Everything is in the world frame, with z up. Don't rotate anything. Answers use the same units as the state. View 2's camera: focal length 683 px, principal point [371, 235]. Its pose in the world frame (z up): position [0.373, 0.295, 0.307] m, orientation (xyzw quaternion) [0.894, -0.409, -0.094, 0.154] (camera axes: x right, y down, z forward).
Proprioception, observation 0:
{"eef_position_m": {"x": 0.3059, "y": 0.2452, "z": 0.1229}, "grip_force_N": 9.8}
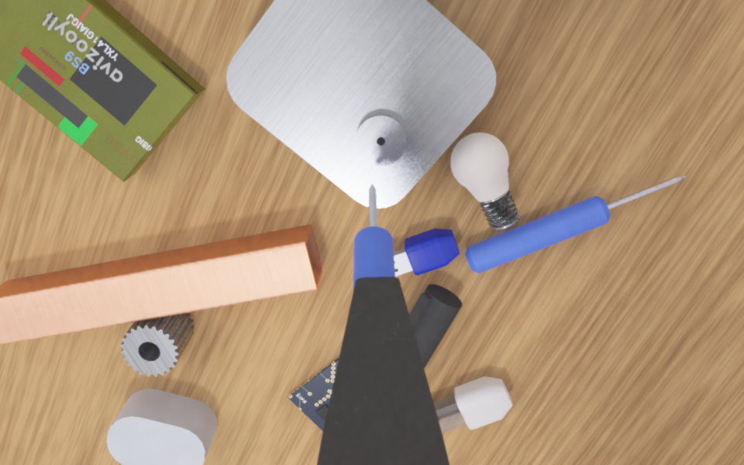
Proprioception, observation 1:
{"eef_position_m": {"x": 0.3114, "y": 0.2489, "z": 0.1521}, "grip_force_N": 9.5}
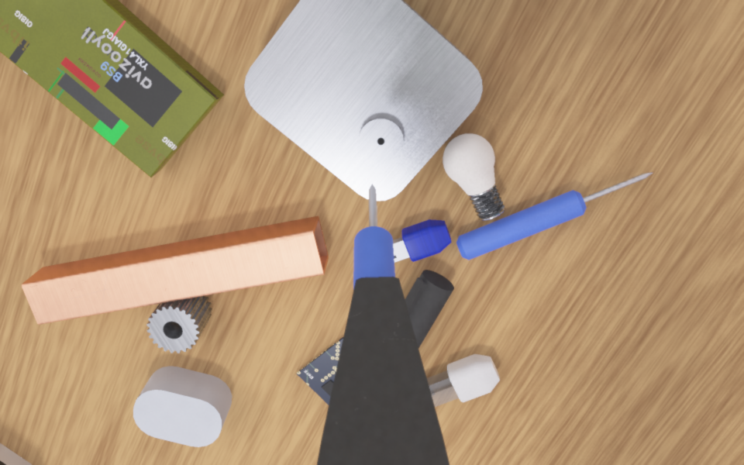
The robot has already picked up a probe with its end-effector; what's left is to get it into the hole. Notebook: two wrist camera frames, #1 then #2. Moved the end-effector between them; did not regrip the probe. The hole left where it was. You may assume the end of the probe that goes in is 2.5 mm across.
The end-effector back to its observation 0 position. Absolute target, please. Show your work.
Now at {"x": 0.3114, "y": 0.2489, "z": 0.1521}
Move by {"x": -0.0055, "y": -0.0037, "z": -0.0292}
x: 0.3114 - 0.0055 = 0.3059
y: 0.2489 - 0.0037 = 0.2452
z: 0.1521 - 0.0292 = 0.1229
So: {"x": 0.3059, "y": 0.2452, "z": 0.1229}
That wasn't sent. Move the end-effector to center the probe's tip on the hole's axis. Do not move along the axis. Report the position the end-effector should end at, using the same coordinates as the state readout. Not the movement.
{"x": 0.3163, "y": 0.2509, "z": 0.1521}
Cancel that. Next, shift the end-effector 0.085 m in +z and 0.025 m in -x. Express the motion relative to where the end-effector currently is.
{"x": -0.0250, "y": 0.0000, "z": 0.0850}
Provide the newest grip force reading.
9.5 N
